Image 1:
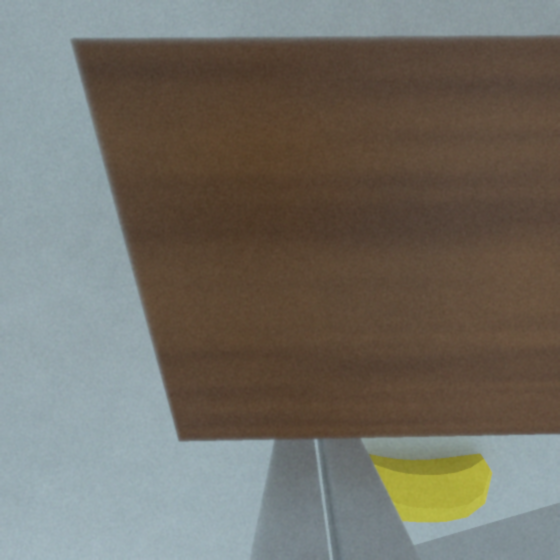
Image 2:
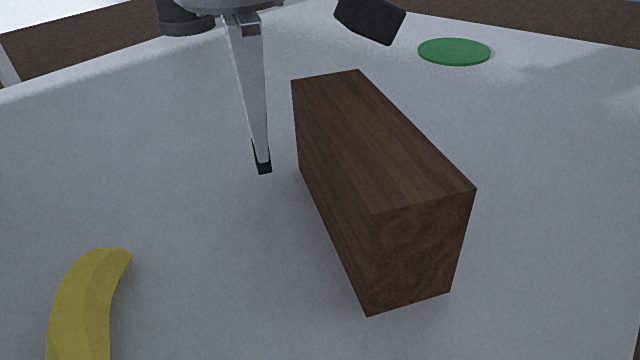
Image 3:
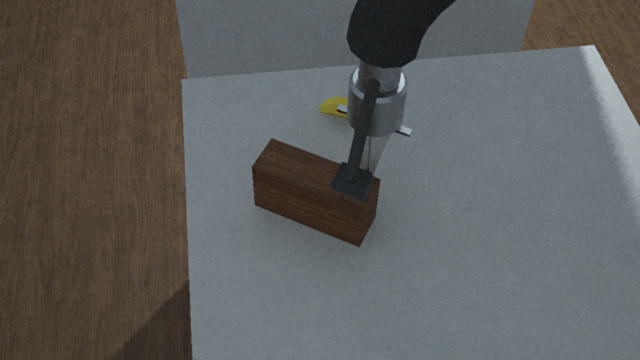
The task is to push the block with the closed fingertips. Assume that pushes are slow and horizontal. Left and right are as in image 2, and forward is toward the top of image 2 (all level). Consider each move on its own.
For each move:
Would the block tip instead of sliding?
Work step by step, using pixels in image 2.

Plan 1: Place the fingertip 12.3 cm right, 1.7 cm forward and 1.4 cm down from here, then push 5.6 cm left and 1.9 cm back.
Center of mass: [361, 175]
Path: [427, 165] to [356, 182]
The push is 1.2 cm up, and the edge of the base is 2.9 cm past the center of mass.
Tipping takes table friction over about 2.4, and most tables have less.
Answer: No

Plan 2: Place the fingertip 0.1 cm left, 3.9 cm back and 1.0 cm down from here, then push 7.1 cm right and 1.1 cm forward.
Center of mass: [361, 175]
Path: [258, 216] to [364, 201]
The push is 1.6 cm up, and the edge of the base is 3.0 cm past the center of mass.
Tipping takes table friction over about 1.9, and most tables have less.
Answer: No

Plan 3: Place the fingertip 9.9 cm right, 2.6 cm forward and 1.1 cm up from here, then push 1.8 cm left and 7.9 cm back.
Center of mass: [361, 175]
Path: [396, 131] to [385, 202]
The push is 3.7 cm up, and the edge of the base is 3.0 cm past the center of mass.
Tipping takes table friction over about 0.8, and most tables have less.
Answer: No
